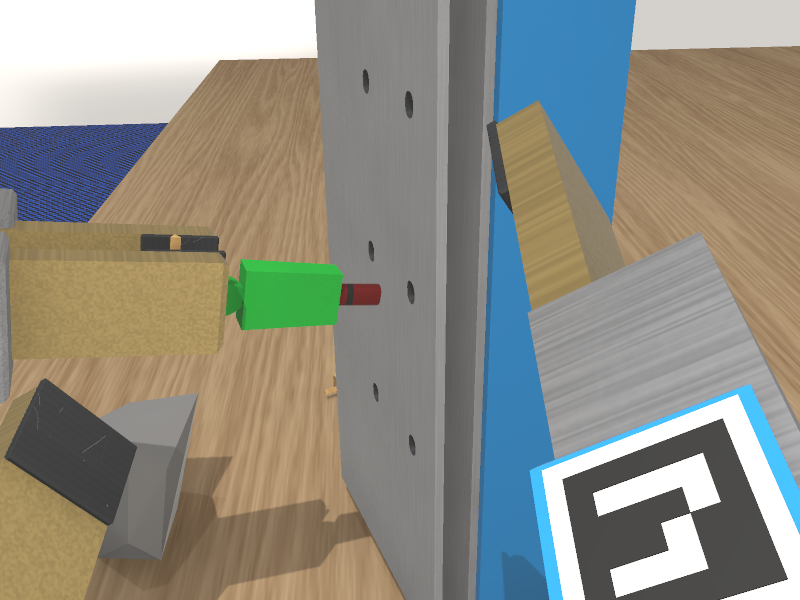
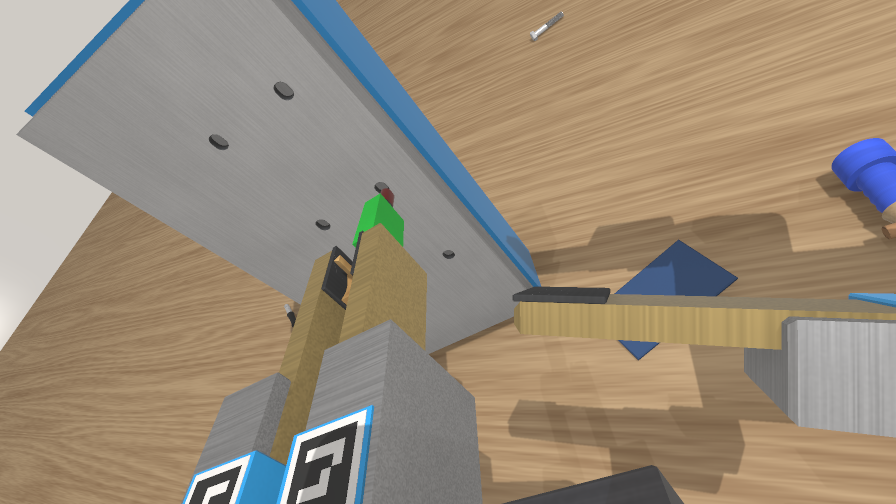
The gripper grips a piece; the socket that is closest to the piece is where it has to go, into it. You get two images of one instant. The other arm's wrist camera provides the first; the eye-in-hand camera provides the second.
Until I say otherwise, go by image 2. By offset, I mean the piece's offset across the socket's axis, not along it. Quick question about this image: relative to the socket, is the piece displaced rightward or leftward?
It's displaced rightward.

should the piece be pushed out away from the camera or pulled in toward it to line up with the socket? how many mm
pushed out away from the camera, 6.2 mm

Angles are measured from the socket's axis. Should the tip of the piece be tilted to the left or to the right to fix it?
The tip should be tilted to the left.

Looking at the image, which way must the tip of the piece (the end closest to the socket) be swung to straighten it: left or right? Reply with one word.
left

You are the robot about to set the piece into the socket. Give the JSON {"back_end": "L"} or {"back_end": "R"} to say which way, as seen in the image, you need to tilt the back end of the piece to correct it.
{"back_end": "R"}

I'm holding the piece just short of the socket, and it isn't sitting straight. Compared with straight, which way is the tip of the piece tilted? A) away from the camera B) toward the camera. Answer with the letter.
A
